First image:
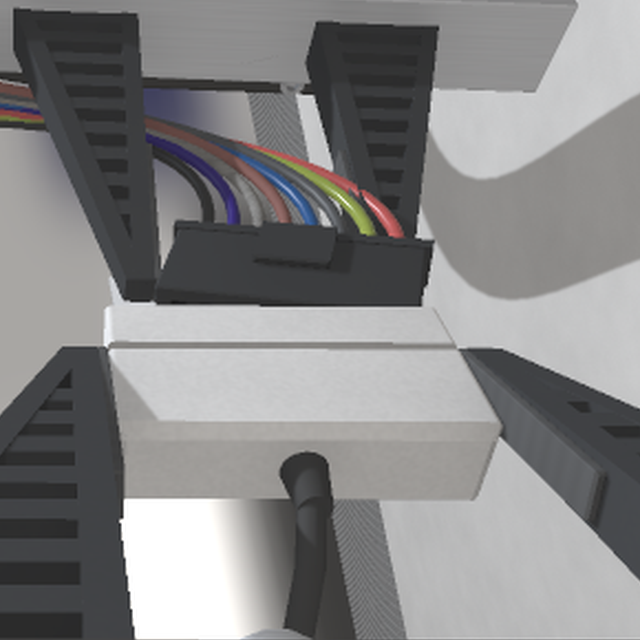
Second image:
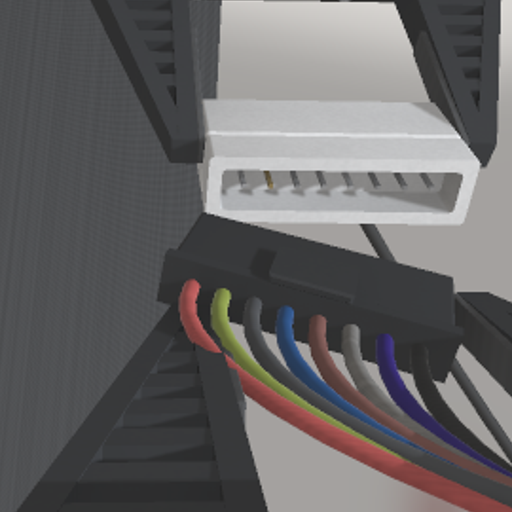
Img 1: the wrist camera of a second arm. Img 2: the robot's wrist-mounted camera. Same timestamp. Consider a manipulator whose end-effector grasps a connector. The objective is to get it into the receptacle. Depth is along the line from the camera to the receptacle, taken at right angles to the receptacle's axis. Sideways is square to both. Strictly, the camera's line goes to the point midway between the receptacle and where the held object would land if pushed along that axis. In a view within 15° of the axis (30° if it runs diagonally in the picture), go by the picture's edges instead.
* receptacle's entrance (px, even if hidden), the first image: (265, 343)
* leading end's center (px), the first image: (281, 317)
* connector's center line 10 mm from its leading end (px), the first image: (291, 276)
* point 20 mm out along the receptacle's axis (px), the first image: (241, 264)
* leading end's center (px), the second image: (318, 263)
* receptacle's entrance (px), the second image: (339, 191)
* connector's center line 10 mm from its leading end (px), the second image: (309, 293)
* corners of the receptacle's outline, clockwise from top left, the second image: (222, 169), (464, 173), (453, 213), (219, 209)
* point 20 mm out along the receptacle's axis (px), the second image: (370, 261)
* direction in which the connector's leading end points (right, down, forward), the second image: [0.31, -0.45, 0.84]
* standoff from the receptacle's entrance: 13 mm
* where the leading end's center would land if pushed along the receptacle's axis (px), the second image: (302, 217)
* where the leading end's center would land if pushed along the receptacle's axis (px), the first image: (299, 373)
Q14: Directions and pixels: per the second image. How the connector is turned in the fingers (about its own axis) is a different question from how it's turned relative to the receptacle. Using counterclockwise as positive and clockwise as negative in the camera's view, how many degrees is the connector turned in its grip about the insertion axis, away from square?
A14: -9°
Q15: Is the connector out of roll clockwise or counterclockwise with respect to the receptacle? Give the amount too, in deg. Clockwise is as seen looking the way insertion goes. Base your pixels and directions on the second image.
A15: 6 degrees clockwise
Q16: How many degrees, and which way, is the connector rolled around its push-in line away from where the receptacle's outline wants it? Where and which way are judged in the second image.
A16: 6° clockwise.
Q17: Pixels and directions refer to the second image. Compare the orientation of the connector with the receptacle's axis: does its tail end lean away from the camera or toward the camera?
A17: toward
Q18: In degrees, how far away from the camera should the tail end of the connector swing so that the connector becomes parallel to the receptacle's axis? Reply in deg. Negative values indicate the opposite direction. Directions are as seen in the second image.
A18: 15
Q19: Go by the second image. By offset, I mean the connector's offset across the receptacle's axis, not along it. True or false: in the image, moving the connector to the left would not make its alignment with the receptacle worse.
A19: False
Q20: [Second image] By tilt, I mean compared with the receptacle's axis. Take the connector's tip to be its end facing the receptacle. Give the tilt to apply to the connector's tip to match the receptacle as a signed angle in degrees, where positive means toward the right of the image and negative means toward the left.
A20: -13°
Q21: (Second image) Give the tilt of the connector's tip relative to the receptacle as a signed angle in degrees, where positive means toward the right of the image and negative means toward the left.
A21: +13°
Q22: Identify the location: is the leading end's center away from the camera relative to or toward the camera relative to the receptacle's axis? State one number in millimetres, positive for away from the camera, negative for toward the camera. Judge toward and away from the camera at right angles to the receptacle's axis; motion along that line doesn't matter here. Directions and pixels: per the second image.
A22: 2
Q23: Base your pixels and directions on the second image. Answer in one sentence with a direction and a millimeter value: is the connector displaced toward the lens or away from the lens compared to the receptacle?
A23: It is displaced 2 mm away from the lens.
